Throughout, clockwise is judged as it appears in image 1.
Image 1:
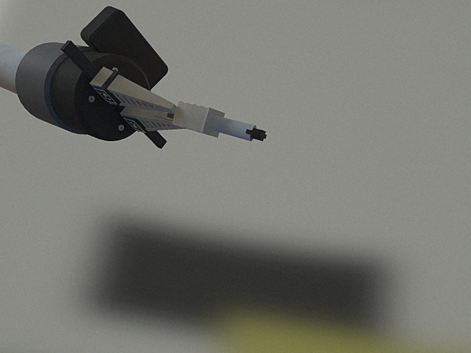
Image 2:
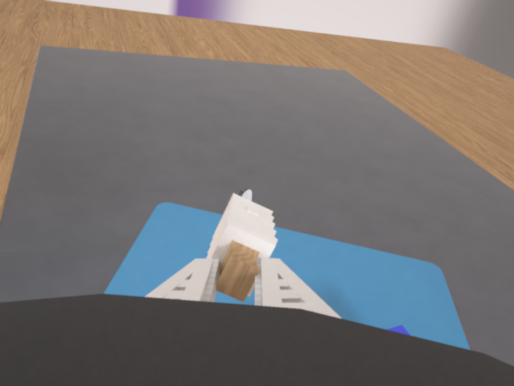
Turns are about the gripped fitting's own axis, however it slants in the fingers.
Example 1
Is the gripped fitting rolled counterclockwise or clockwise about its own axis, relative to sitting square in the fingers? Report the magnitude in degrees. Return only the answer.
Counterclockwise, 25.4°

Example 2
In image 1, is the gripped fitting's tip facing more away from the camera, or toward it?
Toward

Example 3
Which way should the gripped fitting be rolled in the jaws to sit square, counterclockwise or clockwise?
Clockwise
